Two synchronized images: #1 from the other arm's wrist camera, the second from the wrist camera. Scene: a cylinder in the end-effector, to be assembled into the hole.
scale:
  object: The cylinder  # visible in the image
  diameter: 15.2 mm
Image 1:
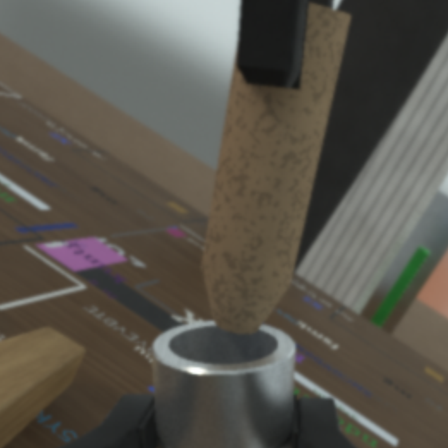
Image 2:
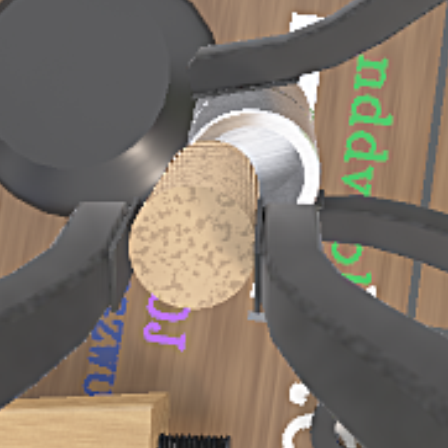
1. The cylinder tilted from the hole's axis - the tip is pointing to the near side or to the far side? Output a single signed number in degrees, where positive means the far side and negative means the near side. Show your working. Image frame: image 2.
Tip at (214, 176)
30 mm back along its center line: (202, 213)
If it were straight, that would be at (204, 251)
The difference has a component of 36.3 px to the near side
At about 6.49 px/mm, that's 36.3 / 6.49 = 5.6 mm
Its back end leans asin(5.6 / 30) = 11° that way, so its tip points to the far side
Answer: 11
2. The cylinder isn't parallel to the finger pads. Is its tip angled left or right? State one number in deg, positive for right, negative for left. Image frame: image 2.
-1
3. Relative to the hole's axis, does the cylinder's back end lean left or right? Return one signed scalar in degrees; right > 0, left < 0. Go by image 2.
-1
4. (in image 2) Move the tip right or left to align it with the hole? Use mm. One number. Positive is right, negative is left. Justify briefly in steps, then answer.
Tip at (214, 176), hole at (251, 176)
Gap along the axis ≈ 1.2 mm
Pushed straight in, it lands at (214, 174)
Its miss has a component of 37.5 px left
Scale that way ≈ 5.84 px/mm
Offset = 37.5 / 5.84 = 6.4 mm
Answer: 6.4
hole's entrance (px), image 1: (223, 343)
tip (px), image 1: (236, 324)
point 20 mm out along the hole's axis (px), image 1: (222, 221)
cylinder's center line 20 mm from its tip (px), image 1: (258, 210)
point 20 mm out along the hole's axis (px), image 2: (250, 223)
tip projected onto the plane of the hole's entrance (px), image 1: (236, 330)
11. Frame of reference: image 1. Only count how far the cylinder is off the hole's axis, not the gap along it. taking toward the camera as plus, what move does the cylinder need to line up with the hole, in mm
+6.0 mm
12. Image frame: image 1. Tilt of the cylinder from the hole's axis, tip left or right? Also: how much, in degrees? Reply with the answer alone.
left, 10°
